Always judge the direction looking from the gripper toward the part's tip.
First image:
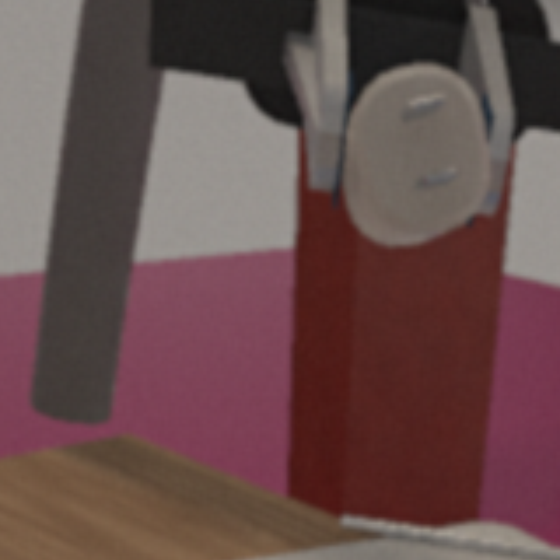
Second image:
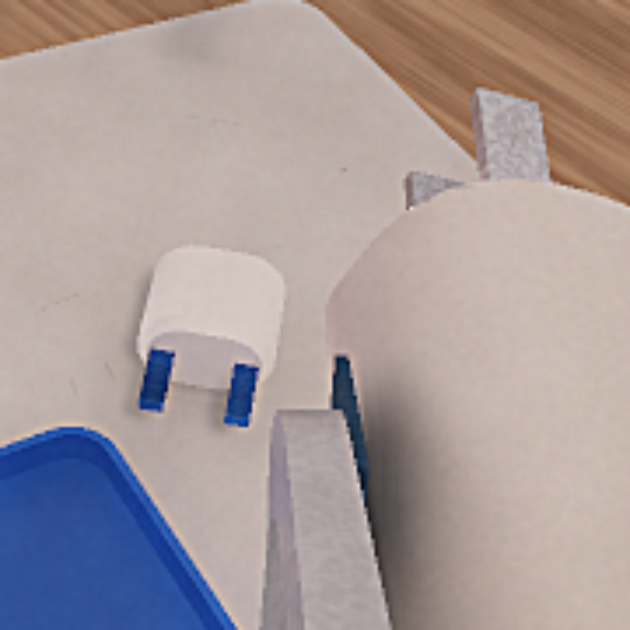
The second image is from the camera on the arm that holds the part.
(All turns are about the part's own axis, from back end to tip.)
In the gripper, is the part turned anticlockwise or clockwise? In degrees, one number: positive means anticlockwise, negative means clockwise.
-19
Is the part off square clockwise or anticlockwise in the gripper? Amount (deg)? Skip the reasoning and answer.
clockwise, 19°
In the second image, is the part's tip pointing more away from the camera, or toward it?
away
